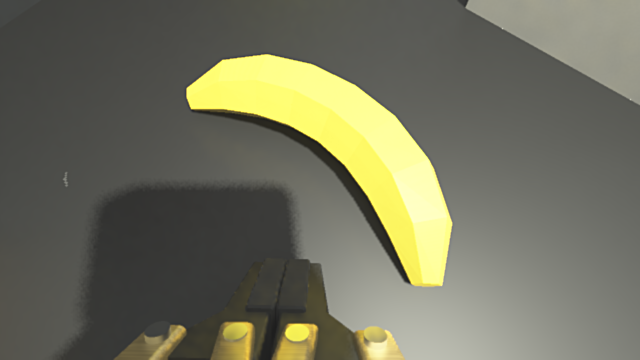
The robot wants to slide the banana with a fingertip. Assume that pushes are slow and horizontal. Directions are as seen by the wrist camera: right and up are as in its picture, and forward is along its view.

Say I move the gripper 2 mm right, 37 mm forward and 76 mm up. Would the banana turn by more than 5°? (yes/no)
yes
